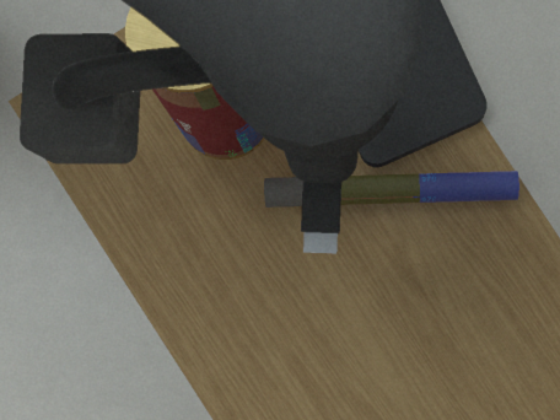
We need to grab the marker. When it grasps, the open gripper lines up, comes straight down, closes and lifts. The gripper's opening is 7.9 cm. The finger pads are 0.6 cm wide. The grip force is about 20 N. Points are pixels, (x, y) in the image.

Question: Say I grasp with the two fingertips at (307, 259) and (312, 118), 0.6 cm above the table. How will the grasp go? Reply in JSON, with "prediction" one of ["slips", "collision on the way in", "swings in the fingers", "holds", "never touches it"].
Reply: {"prediction": "holds"}
